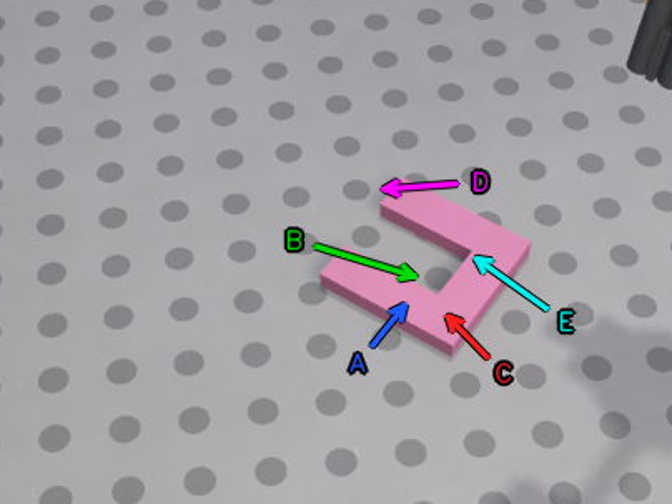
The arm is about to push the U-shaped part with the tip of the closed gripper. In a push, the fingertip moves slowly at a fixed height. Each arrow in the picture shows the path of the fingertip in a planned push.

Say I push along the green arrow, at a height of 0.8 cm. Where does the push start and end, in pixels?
From (316, 246) to (414, 276)

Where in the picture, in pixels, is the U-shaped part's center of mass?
(434, 267)

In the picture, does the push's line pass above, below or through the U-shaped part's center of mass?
Below it

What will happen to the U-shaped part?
It slides, and turns counterclockwise by about 15° (seen from above).
